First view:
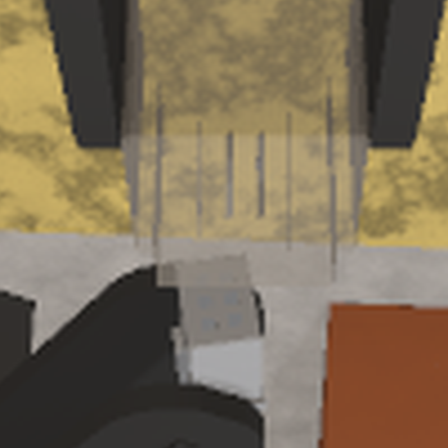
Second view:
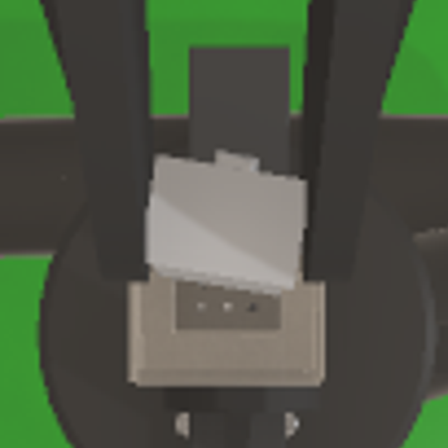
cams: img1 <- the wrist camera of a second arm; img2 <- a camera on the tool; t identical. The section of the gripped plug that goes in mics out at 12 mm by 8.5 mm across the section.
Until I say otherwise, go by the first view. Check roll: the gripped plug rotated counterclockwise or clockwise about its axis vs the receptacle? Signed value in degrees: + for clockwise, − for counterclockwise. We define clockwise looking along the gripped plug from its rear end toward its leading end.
+9.1
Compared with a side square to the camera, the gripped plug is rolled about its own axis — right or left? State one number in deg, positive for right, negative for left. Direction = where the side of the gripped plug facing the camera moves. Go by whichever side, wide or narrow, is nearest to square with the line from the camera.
+5.3
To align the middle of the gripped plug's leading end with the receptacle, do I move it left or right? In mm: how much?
Right, 3.1 mm
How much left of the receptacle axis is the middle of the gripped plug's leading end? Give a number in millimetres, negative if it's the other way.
+3.1
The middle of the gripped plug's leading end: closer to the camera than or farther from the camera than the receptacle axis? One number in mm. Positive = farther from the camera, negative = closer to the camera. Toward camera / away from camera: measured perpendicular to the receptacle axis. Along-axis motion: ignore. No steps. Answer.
+0.2
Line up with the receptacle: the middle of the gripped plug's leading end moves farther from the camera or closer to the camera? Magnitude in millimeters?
Closer, 0.2 mm
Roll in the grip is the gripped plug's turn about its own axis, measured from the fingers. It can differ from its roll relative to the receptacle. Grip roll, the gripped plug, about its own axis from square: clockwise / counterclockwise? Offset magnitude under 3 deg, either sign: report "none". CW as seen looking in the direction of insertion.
Clockwise
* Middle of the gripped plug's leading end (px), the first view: x=218, y=300
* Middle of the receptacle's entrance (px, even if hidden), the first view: x=245, y=200
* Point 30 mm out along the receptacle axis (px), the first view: x=245, y=349
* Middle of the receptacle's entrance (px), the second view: x=227, y=291
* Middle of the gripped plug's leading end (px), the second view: x=226, y=242
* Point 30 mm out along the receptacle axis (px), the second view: x=227, y=262
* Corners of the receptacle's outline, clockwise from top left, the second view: x=172, y=251, x=282, y=251, x=281, y=332, x=172, y=331
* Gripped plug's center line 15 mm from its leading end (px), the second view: x=225, y=223
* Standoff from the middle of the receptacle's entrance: 18.9 mm
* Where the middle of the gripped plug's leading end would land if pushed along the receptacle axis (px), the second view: x=226, y=263
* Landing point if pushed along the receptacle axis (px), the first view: x=214, y=199
